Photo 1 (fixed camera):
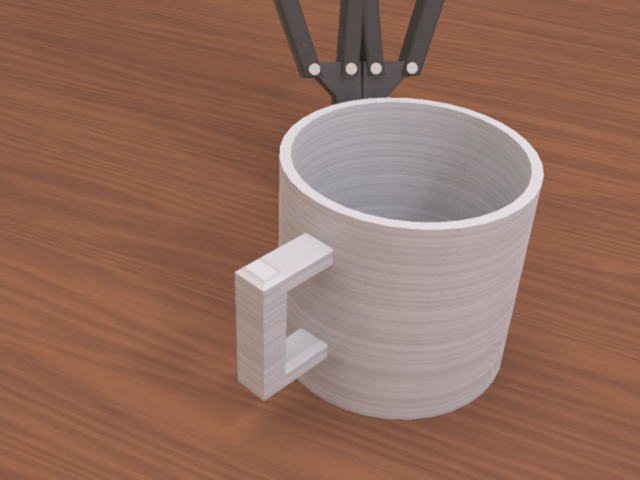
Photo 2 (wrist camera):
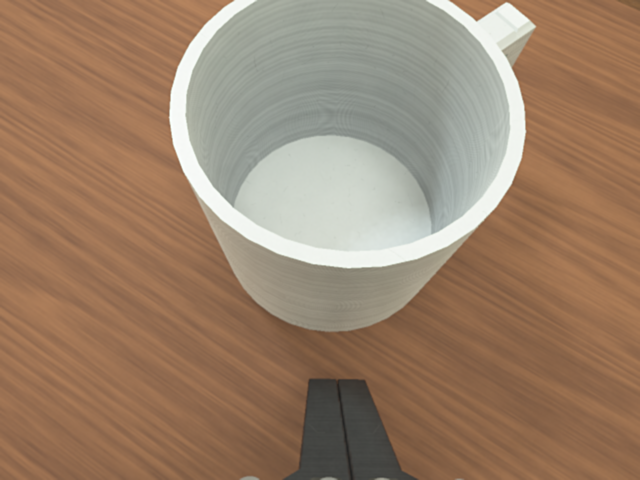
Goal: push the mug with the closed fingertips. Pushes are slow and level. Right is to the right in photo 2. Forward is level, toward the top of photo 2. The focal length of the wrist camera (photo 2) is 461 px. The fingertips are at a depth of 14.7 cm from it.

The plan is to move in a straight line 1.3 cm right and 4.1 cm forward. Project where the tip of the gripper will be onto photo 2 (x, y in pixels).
(371, 279)

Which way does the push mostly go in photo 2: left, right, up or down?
up

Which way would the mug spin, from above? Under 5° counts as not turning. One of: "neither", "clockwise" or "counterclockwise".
counterclockwise

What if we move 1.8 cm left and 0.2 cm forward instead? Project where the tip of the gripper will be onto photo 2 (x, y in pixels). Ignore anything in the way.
(281, 396)

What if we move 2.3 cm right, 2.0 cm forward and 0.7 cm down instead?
(400, 340)

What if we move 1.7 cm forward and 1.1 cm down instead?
(333, 351)

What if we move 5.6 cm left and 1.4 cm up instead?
(146, 400)
